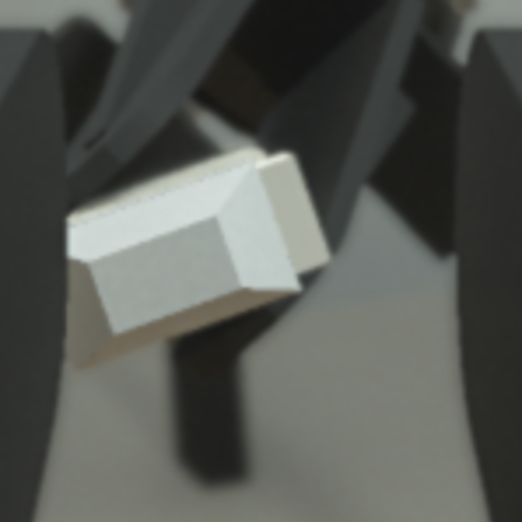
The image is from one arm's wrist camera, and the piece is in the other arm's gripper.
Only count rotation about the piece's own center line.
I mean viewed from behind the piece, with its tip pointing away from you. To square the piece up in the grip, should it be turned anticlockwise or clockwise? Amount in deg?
clockwise, 25 degrees

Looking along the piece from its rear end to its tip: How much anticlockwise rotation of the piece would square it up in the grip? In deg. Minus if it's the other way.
-25

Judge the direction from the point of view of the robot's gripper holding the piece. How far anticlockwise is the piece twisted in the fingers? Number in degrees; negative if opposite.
25
